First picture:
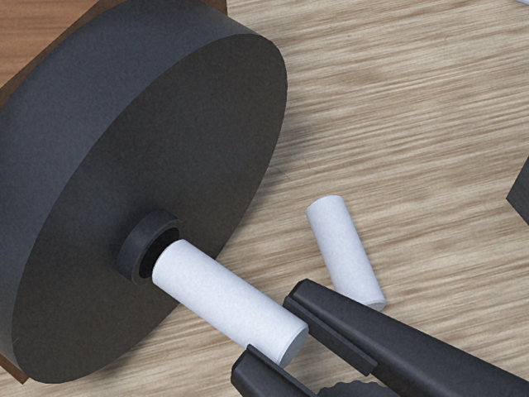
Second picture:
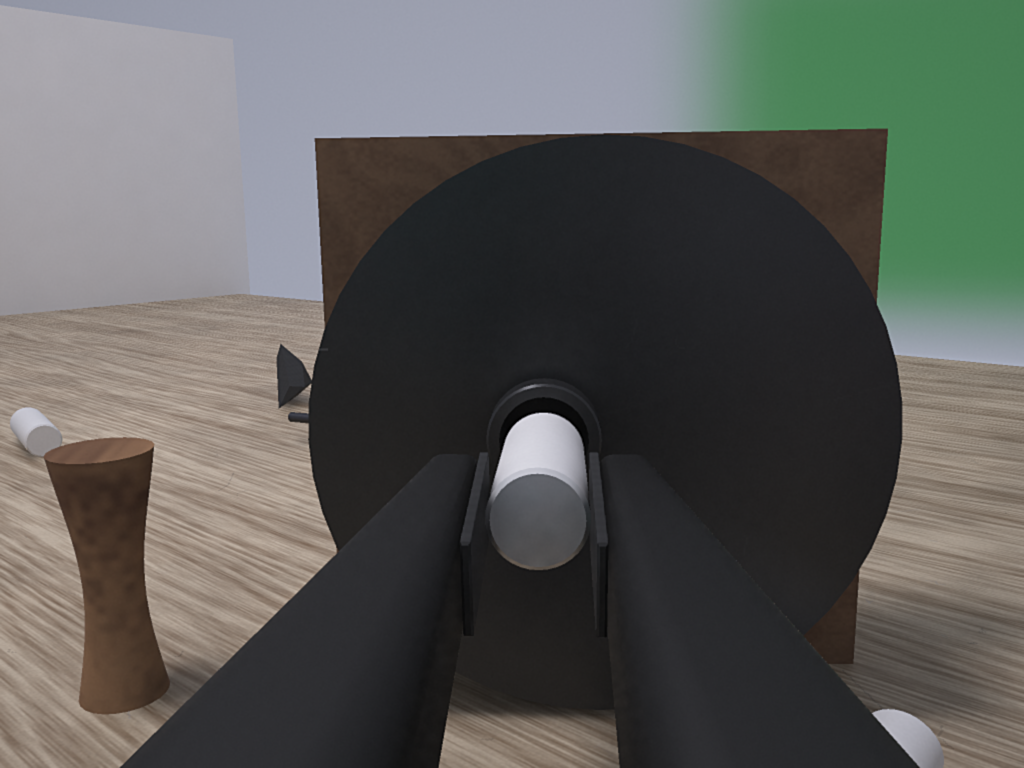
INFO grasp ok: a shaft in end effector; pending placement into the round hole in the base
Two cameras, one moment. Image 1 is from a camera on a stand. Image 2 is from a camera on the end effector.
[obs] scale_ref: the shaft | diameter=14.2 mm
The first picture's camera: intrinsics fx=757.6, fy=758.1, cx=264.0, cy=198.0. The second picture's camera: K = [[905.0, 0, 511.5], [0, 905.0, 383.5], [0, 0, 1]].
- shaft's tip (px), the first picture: (168,260)
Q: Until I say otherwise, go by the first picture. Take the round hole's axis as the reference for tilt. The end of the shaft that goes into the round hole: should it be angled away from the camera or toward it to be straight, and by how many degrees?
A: Toward the camera, 2.5°
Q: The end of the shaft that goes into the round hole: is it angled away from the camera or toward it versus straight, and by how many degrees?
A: Away from the camera, 2.5°
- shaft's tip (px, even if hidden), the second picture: (543,451)
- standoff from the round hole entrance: 3.0 mm
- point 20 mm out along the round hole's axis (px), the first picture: (217,294)
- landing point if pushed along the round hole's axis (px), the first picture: (160,254)
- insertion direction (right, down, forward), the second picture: [0.05, -0.19, 0.98]
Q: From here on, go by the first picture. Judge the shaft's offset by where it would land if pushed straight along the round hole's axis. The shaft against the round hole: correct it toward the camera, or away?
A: toward the camera
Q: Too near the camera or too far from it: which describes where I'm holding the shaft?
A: Too far from it.
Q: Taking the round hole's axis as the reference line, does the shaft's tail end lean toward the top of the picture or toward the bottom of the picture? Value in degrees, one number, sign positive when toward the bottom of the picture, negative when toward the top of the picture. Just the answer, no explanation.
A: -0.6
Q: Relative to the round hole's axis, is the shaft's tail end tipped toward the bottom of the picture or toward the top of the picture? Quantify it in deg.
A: up, 0.6°
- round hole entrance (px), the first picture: (159,253)
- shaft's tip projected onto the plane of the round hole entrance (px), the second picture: (544,446)
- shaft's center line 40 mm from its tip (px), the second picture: (538,517)
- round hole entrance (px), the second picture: (543,441)
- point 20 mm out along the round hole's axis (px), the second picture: (541,473)
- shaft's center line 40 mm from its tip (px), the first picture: (288,345)
